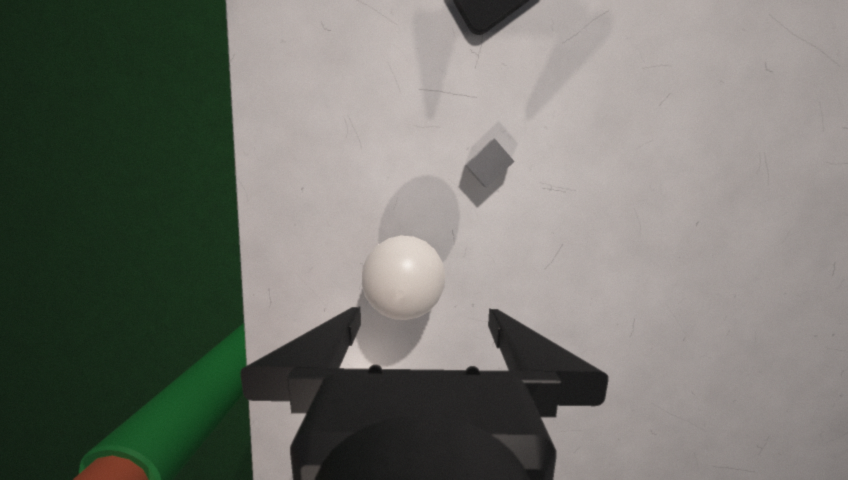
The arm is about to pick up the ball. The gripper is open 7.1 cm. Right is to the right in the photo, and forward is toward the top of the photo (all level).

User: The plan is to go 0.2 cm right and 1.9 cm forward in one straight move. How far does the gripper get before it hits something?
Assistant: All the way
